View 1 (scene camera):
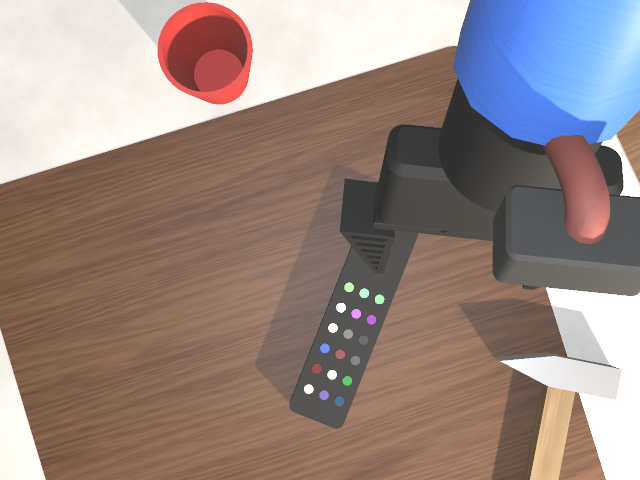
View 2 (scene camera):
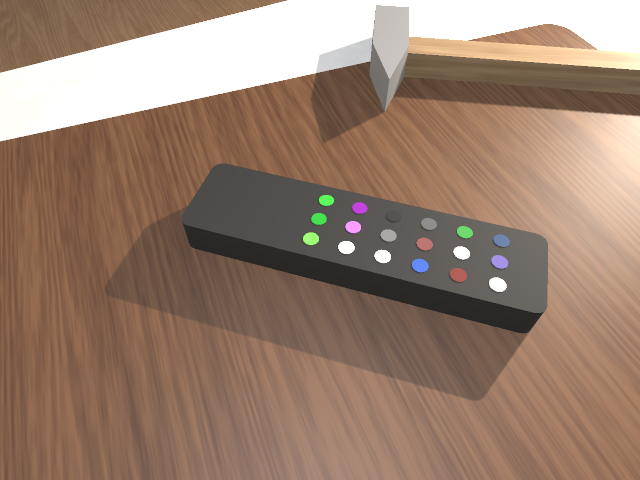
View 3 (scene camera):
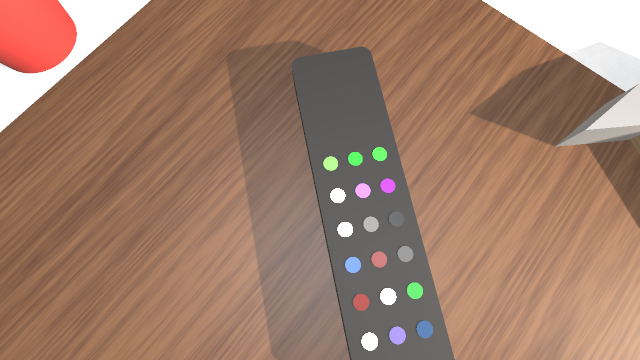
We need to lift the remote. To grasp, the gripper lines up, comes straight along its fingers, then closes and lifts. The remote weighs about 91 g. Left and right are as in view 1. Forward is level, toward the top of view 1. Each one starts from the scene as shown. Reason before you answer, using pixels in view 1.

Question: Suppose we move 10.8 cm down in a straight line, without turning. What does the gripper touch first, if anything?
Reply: Path of the gripper's tip: [453, 269] to [428, 267]
Height above the table: 15.5 cm to 4.6 cm
Nothing is in the way.
Answer: Nothing

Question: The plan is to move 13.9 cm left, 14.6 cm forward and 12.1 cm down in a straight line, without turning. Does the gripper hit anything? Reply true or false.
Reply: Path of the gripper's tip: [453, 269] to [231, 63]
Height above the table: 15.5 cm to 3.3 cm
After 16.0 cm, a finger hits the cup at [220, 93].
Answer: true

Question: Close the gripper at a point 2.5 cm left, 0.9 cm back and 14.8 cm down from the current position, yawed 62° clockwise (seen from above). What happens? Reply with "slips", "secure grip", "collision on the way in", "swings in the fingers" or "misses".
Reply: Open fingertips: [368, 230] and [408, 327]
Their height above the table: 0.7 cm
Way in: a finger hits the remote at [383, 221].
Answer: collision on the way in
